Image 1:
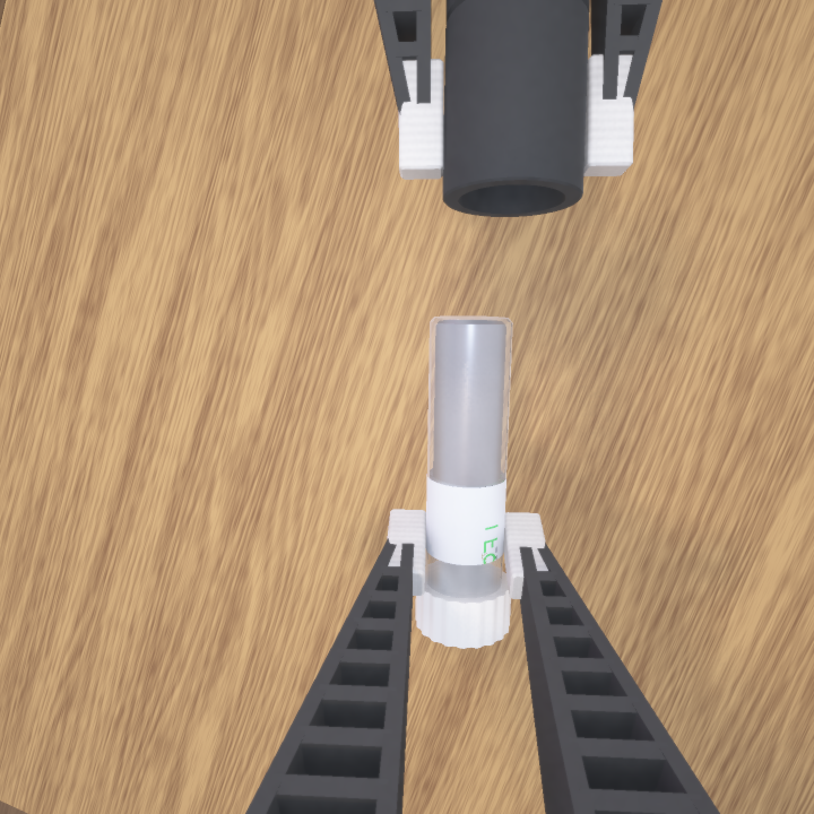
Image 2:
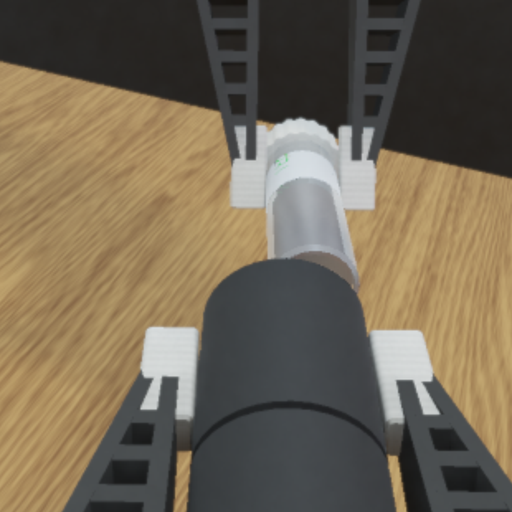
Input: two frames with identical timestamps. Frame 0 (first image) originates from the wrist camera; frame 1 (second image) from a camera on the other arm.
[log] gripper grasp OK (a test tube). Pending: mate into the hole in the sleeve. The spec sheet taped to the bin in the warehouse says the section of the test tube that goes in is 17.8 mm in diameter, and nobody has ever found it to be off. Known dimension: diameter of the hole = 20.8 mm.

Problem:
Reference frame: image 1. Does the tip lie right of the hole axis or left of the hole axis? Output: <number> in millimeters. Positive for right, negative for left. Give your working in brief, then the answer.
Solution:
Tip at [471, 317], hole at [511, 200]
Gap along the axis ≈ 22.2 mm
Pushed straight in, it lands at [473, 212]
Its miss has a component of 37.5 px left
Scale that way ≈ 4.95 px/mm
Offset = 37.5 / 4.95 = 7.6 mm
Final answer: -7.6

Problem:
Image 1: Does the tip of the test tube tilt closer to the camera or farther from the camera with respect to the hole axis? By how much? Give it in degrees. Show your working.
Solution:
Tip at [471, 317]
50 mm back along its center line: [464, 536]
If it were straight, that would be at [465, 546]
The difference has a component of 8.1 px farther from the camera
At about 1.28 px/mm, that's 8.1 / 1.28 = 6.3 mm
Its rear end leans asin(6.3 / 50) = 7° that way, so its tip points closer to the camera
Final answer: closer, 7°

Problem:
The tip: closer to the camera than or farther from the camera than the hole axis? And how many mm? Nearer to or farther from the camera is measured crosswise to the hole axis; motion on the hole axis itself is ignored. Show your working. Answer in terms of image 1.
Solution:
Image 1: tip at [471, 317], hole at [511, 200]
Image 2: tip at [314, 287], hole at [283, 323]
Let g be the gap along the axis, d the offset away from image 1's camera, and s the offset to the right in image 1
s ≈ -7.6 mm
In image 1 it looks 23.5 mm out along the axis: 0.97 g + 0.26 d + 0.01 s = 23.5
In image 2 it looks 6.7 mm out along the axis: 0.63 g - 0.77 d + 0.11 s = 6.7
Solving: g = 22.1 mm, d = 8.3 mm
Final answer: farther, 8.3 mm
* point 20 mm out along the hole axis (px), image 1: [508, 303]
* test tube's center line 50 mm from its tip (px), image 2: [301, 188]
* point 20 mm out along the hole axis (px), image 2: [280, 255]
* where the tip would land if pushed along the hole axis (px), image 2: [321, 364]

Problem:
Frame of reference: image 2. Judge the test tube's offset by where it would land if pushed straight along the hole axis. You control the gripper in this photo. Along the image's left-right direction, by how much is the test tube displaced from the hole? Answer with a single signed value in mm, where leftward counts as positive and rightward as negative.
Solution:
-6.0 mm

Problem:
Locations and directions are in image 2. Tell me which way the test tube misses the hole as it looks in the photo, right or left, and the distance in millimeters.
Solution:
Right, 6.0 millimeters
